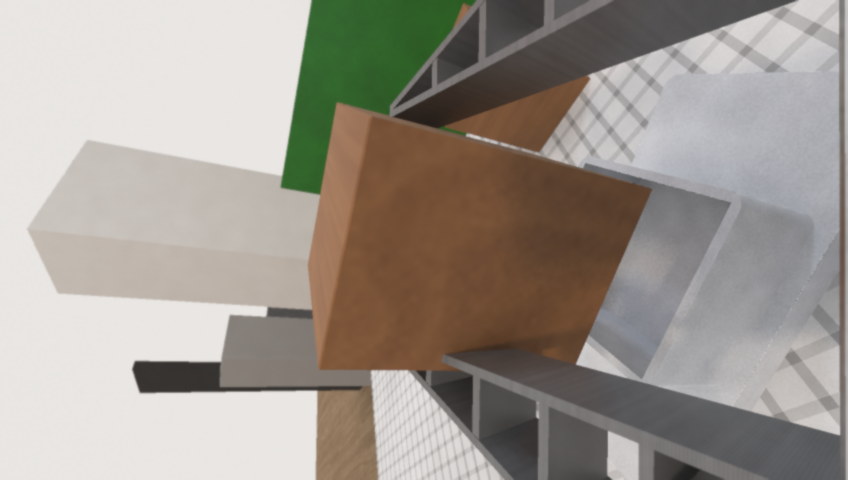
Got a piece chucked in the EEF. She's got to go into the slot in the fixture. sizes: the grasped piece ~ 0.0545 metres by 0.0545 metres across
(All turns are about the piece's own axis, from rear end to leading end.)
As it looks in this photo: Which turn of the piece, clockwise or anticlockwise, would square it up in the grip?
Anticlockwise

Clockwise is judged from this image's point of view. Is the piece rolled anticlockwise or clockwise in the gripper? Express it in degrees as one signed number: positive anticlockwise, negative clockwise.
-21.8

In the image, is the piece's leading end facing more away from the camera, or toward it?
Away
